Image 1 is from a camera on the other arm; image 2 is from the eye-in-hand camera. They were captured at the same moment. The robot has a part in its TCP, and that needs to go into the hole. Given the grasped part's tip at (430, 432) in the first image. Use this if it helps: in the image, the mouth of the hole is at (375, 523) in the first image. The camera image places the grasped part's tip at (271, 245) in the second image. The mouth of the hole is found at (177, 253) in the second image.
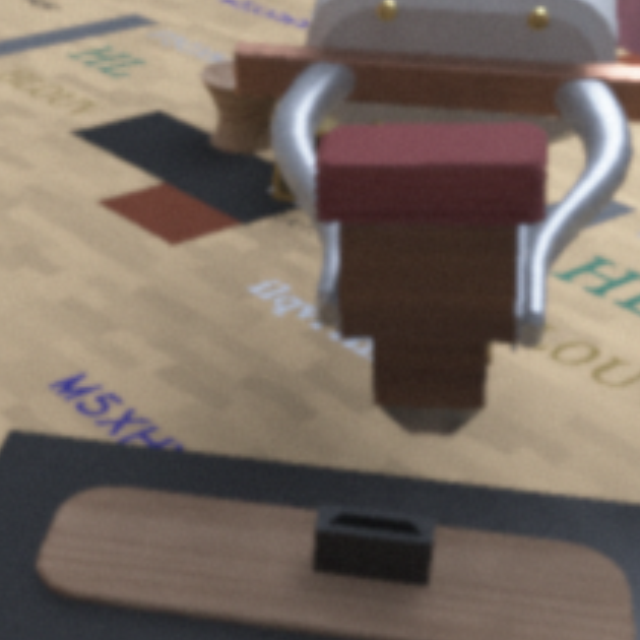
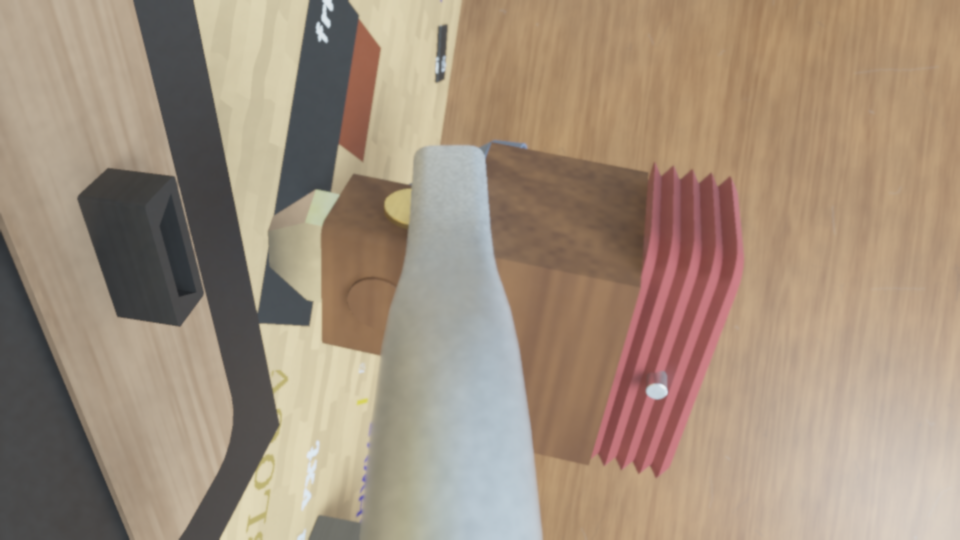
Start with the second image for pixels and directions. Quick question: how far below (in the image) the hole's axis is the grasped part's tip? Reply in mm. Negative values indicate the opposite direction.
-3.2
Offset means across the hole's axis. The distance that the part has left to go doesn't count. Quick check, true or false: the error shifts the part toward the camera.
True
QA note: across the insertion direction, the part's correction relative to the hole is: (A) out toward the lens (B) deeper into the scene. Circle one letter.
B
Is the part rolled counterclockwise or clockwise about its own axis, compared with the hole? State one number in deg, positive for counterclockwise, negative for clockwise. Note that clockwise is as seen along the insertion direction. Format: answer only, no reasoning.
-1
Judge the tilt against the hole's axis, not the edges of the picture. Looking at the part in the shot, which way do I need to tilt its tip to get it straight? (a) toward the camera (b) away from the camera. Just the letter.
b
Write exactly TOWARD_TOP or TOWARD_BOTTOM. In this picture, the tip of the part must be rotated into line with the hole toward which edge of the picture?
TOWARD_BOTTOM
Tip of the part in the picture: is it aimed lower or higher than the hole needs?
higher
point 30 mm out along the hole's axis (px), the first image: (387, 398)
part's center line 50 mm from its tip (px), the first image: (430, 203)
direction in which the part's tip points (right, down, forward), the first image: [0.10, 0.88, 0.47]
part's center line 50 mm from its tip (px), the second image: (614, 316)
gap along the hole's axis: 19.9 mm
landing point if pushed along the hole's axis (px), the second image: (144, 227)
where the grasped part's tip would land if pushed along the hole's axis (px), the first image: (420, 512)
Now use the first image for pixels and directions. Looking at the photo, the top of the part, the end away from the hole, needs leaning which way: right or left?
right
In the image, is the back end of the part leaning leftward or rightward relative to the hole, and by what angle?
Leftward, 6°
